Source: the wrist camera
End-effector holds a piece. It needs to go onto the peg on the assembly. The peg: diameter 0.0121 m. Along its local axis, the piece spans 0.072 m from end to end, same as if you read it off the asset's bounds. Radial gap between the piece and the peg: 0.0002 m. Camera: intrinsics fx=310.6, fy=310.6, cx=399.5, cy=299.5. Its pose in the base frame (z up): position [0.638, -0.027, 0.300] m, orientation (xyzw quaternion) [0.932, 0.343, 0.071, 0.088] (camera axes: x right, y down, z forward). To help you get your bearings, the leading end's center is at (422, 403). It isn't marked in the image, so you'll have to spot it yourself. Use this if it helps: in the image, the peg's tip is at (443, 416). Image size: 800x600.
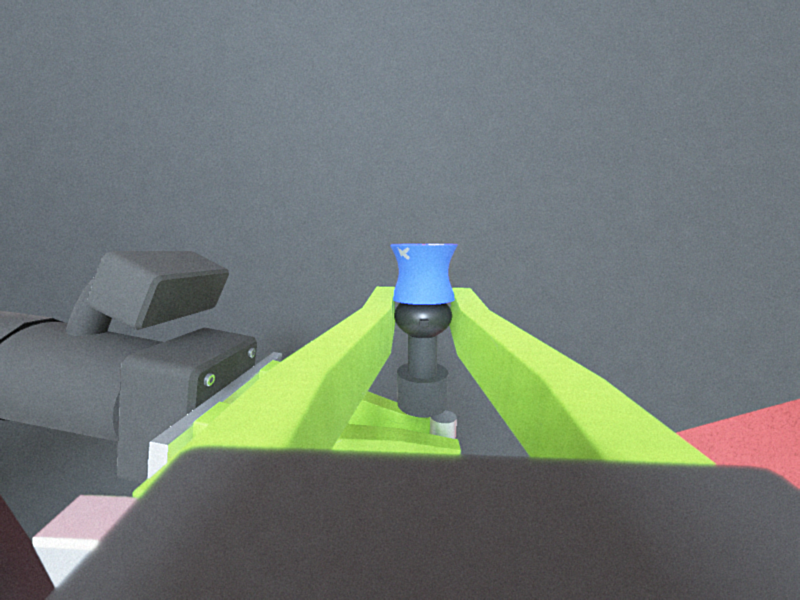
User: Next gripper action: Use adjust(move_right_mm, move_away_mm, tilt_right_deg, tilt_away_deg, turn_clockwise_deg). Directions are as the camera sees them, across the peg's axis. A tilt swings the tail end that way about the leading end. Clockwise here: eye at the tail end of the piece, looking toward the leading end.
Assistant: adjust(9.8, 2.0, 1, 3, 0)
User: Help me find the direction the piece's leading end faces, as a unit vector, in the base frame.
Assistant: [0.66, -0.75, 0.01]
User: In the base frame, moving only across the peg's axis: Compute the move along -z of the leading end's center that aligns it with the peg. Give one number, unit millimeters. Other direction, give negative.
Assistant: 0.1
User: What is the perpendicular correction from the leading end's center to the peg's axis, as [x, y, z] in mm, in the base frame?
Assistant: [7.7, 6.4, -0.1]
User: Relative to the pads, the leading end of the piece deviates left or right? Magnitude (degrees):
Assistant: right, 1 degree
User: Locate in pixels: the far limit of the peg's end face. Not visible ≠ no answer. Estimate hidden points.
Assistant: (443, 409)
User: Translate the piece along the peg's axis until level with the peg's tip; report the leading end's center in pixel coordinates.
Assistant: (421, 417)
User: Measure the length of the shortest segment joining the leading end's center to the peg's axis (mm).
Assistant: 10.0 mm
